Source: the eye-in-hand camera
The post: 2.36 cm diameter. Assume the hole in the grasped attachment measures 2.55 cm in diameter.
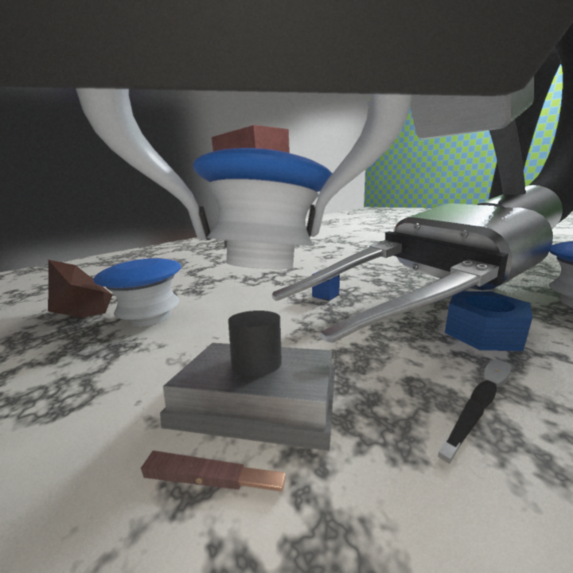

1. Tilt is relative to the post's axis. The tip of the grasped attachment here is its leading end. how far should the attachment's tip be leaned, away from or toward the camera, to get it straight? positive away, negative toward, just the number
+2°

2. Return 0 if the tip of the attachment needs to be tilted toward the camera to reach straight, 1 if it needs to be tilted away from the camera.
1

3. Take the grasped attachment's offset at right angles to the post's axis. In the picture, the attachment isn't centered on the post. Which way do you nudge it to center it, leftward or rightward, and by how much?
Leftward, 3.6 mm

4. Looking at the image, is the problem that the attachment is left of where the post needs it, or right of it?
It's right of it.

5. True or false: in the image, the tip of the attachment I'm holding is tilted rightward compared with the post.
False
